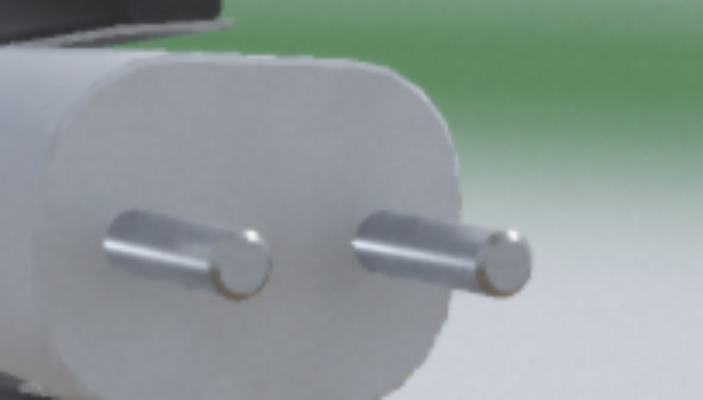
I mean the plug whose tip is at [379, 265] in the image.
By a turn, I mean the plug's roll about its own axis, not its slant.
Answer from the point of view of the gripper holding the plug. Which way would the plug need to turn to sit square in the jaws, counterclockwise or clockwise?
clockwise
